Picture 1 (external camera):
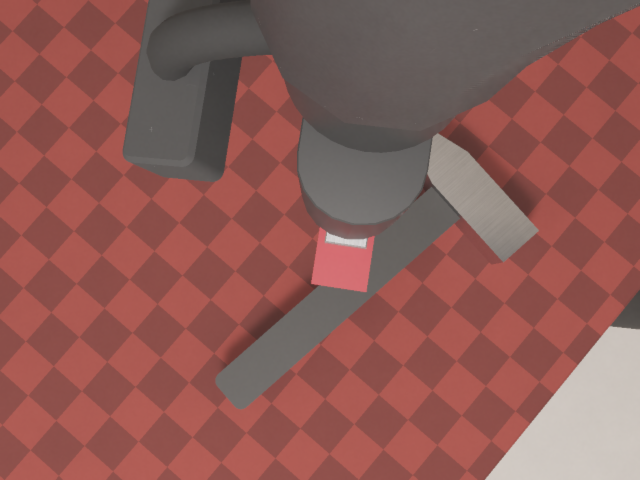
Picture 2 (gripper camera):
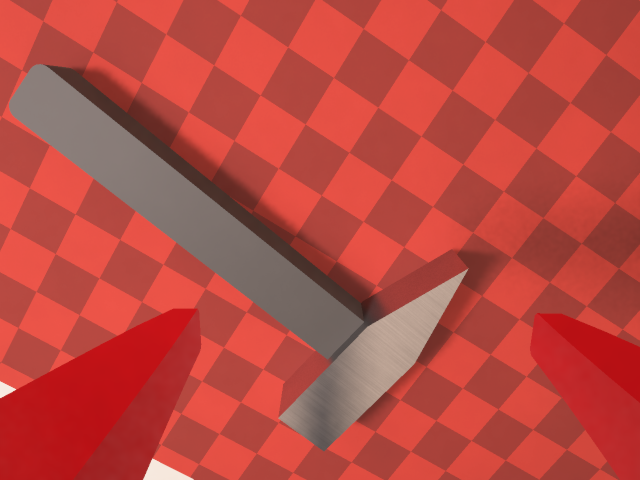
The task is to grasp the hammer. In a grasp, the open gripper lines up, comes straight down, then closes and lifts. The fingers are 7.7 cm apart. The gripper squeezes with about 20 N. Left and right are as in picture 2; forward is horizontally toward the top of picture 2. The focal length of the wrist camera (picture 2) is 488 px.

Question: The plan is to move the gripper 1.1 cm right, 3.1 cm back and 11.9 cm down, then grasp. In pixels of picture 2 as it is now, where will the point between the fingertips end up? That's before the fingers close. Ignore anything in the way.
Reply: (366, 277)

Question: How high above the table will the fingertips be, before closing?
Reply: 2.3 cm

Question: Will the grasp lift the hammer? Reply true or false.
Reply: false

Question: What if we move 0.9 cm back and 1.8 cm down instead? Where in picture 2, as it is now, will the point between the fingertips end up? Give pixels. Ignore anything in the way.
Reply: (359, 332)

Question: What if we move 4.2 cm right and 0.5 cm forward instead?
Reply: (548, 311)
